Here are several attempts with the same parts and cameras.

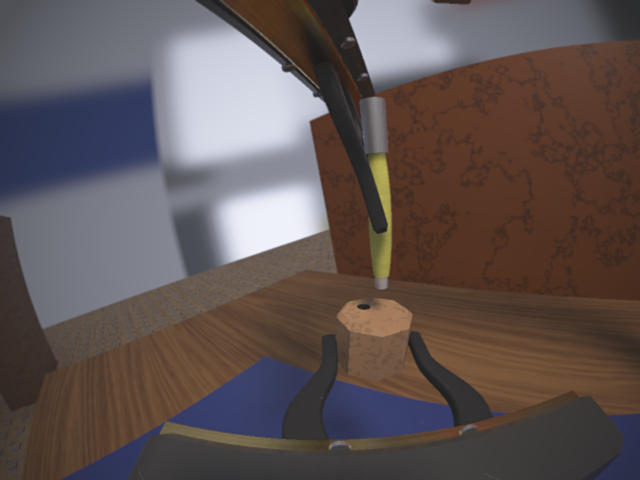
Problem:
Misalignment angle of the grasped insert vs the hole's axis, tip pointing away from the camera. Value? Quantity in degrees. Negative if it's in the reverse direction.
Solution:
0.9

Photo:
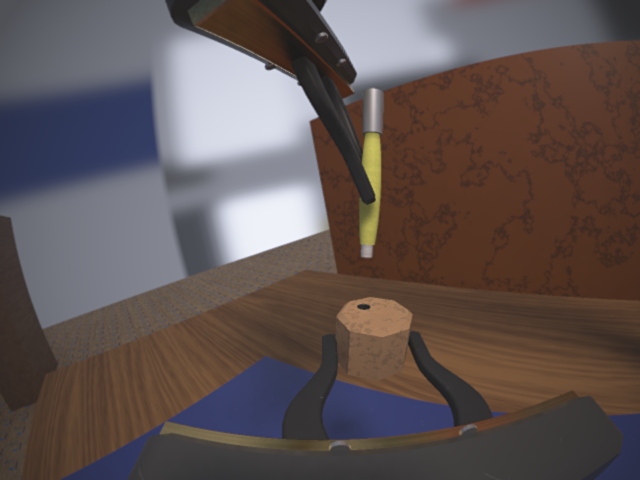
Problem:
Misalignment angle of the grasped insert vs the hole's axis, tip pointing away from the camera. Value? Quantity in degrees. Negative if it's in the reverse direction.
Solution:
-10.9

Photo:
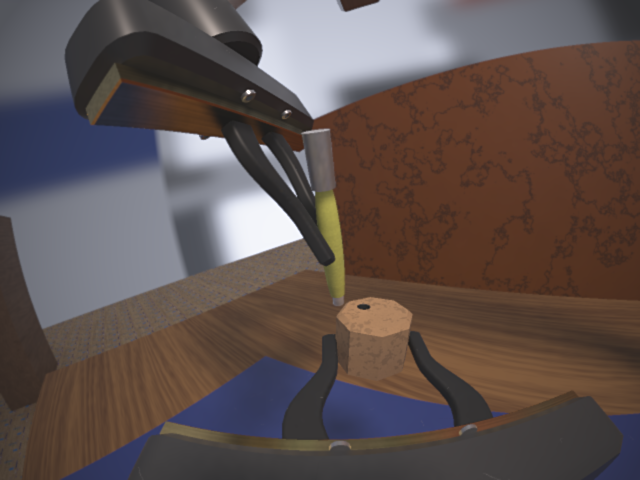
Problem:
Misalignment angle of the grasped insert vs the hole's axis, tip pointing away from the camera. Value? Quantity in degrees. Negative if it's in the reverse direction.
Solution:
14.3

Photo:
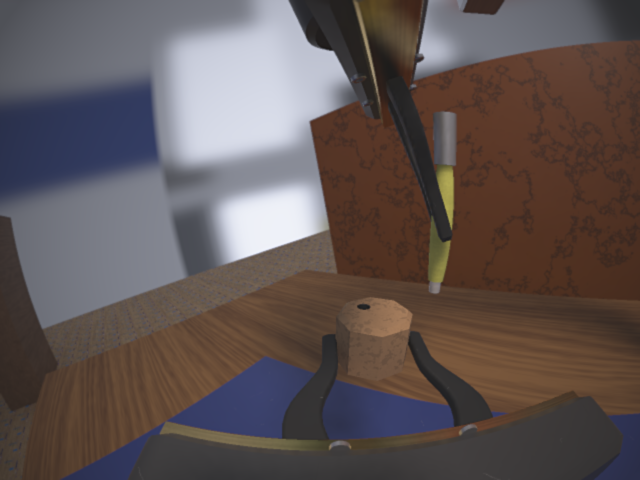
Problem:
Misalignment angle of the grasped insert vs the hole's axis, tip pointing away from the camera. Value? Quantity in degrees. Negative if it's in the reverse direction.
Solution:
0.0

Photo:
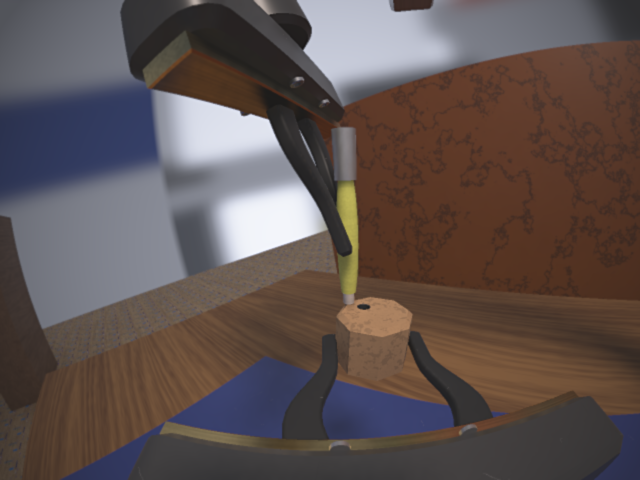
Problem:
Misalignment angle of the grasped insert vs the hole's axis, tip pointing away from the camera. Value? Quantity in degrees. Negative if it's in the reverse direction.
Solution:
0.5

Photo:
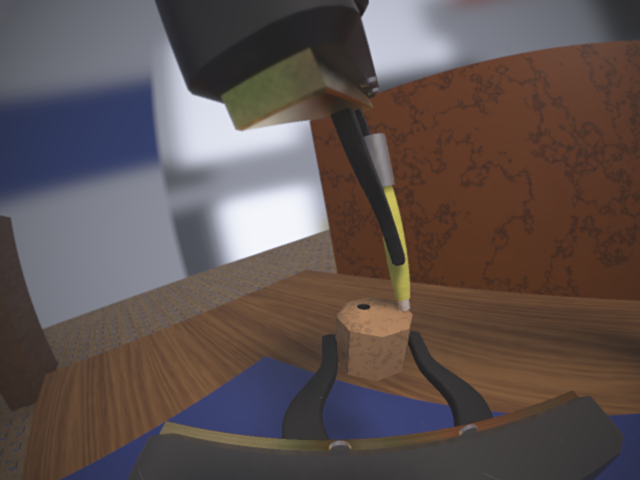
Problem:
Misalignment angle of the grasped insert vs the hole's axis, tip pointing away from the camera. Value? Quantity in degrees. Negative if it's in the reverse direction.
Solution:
-1.7

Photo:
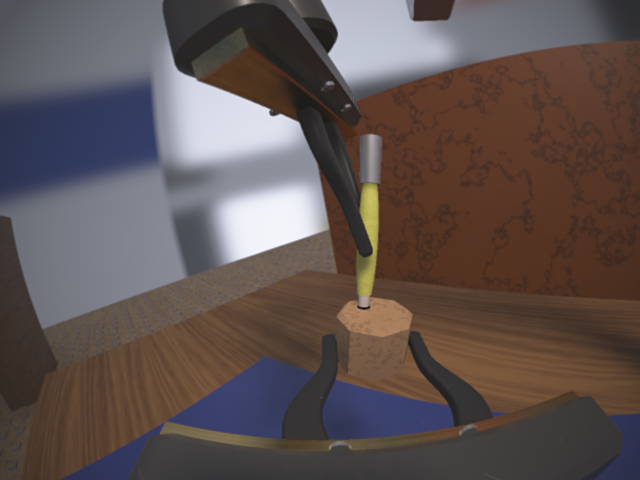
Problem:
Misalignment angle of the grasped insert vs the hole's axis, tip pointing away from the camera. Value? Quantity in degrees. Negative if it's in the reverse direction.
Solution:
-9.5

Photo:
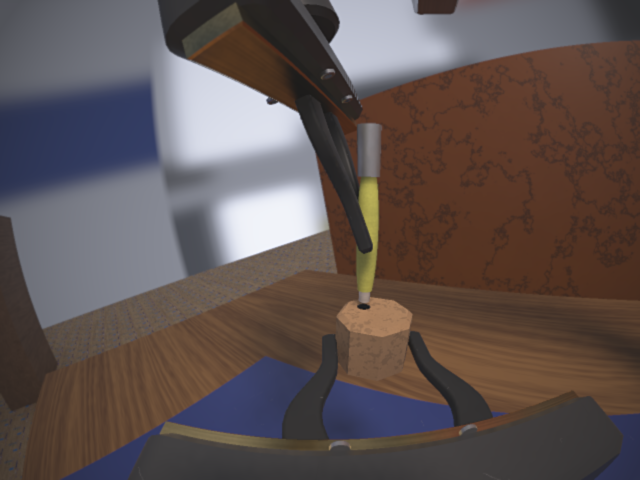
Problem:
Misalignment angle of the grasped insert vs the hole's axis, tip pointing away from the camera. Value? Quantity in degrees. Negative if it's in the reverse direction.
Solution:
0.0
